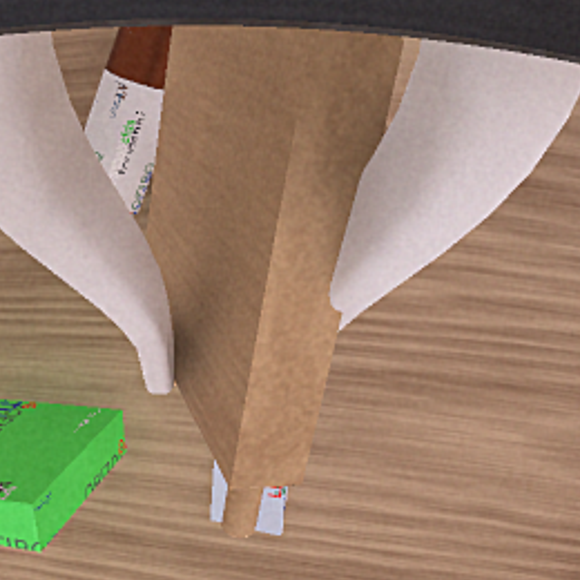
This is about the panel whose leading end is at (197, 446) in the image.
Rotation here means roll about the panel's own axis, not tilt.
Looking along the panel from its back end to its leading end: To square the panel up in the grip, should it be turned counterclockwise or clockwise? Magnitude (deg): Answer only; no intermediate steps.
18° clockwise
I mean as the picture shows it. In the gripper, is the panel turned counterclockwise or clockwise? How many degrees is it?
18° counterclockwise
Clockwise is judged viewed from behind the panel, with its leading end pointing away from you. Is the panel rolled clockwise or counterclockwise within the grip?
counterclockwise
